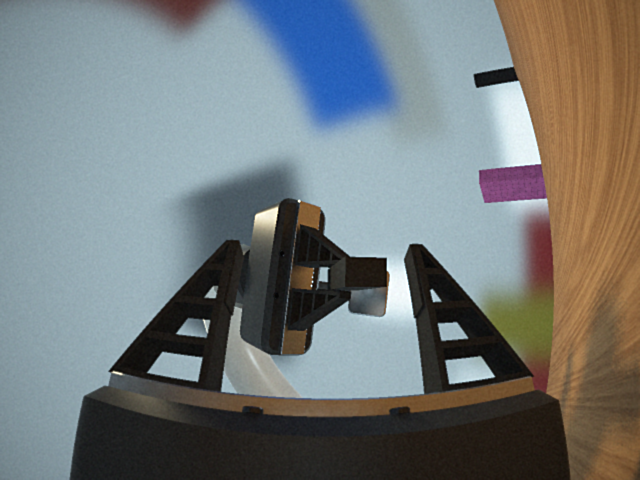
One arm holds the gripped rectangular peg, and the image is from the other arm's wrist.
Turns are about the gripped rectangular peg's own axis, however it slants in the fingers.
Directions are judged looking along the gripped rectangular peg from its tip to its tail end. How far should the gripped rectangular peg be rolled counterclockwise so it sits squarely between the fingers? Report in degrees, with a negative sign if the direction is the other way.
-6

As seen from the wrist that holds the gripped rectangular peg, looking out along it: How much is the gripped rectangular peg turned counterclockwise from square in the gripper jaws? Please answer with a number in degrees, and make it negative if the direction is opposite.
-6

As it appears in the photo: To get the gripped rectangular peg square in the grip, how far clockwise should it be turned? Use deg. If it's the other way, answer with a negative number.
6

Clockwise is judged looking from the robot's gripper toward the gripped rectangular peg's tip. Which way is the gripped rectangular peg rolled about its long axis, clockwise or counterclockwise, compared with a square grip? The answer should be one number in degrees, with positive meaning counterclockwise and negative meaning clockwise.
-6
